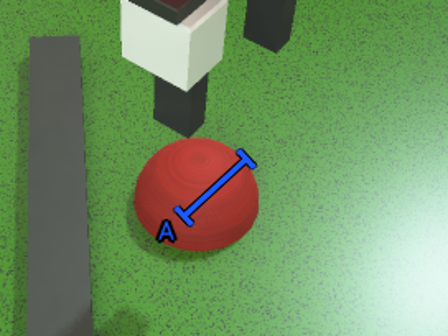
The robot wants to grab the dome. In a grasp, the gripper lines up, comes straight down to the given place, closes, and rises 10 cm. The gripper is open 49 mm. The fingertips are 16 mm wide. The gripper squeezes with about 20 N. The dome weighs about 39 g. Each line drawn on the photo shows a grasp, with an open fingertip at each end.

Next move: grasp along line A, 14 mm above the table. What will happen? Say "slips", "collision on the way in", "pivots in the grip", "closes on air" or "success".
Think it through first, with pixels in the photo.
Open fingertips: (183, 216) and (246, 158)
Way in: a finger hits the dome at (172, 199).
Answer: collision on the way in
